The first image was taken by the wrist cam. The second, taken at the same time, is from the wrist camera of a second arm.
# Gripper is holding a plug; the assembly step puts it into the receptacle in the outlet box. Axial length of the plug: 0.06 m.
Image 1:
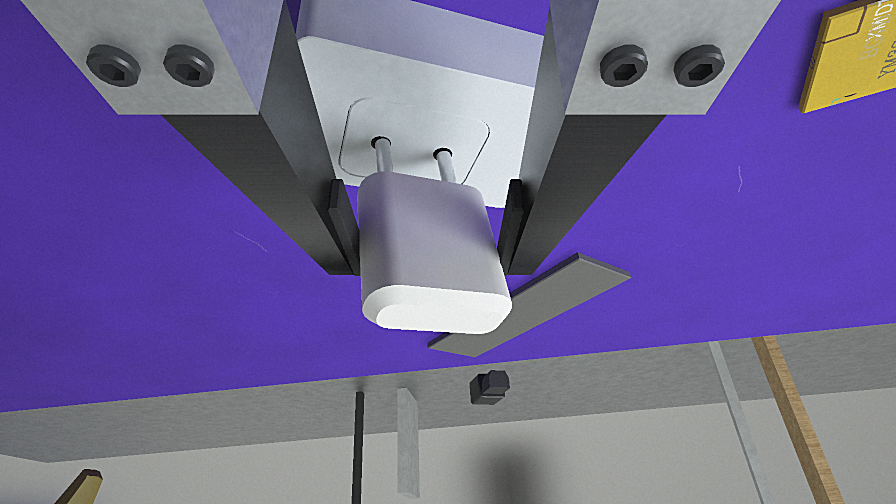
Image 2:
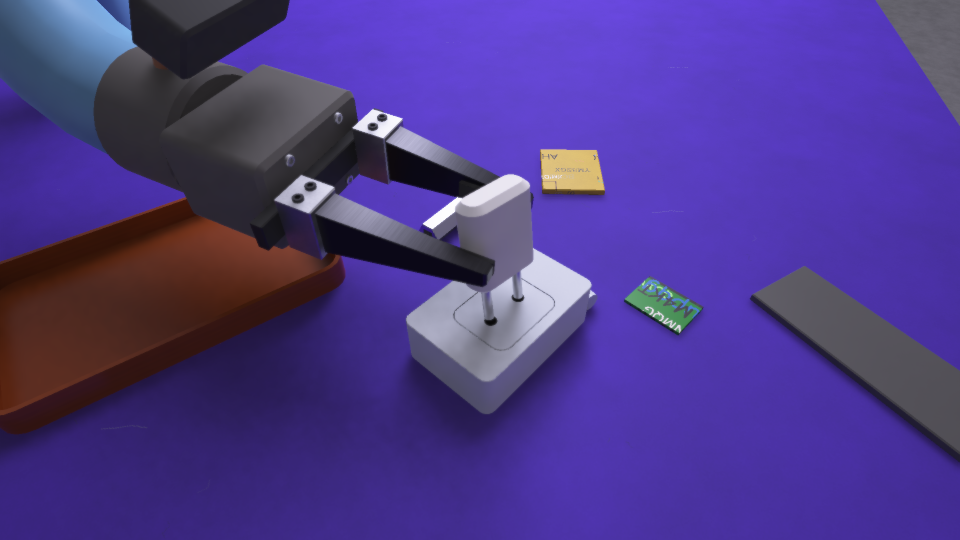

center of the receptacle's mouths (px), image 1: (412, 149)
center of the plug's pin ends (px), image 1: (413, 149)
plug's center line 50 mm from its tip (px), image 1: (435, 284)
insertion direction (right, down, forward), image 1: [-0.06, -0.85, 0.52]
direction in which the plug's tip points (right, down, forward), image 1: [-0.15, -0.76, 0.63]
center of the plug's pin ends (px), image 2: (504, 306)
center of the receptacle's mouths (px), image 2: (504, 308)
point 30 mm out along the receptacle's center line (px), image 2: (506, 261)
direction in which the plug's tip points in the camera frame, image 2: [0.10, 0.80, 0.59]
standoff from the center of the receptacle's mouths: 1 mm
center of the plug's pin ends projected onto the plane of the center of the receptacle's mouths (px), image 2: (503, 307)
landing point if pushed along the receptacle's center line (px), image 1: (413, 147)
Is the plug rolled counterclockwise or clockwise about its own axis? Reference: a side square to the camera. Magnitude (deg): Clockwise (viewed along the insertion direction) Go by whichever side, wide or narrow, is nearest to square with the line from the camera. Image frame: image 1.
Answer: clockwise, 24 deg
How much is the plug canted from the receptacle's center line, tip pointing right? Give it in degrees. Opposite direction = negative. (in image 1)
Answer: -5
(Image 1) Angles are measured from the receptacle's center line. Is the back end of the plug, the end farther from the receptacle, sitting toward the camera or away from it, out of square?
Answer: Toward the camera
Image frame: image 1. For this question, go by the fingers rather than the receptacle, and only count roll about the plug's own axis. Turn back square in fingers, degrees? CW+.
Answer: -20°
